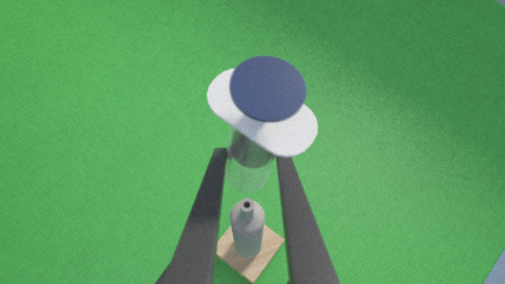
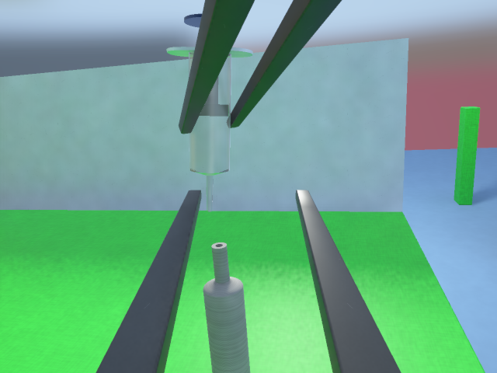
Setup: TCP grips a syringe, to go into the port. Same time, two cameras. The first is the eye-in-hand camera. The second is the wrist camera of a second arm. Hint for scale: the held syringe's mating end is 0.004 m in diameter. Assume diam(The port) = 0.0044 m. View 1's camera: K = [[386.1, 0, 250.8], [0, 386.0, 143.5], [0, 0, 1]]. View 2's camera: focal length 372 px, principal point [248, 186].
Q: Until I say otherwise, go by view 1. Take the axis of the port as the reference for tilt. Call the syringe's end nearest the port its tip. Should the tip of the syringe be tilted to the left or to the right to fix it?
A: The tip should be tilted to the right.
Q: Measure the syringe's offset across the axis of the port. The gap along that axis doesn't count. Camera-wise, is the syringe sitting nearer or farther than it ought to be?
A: farther
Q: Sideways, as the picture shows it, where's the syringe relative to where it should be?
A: Too far left
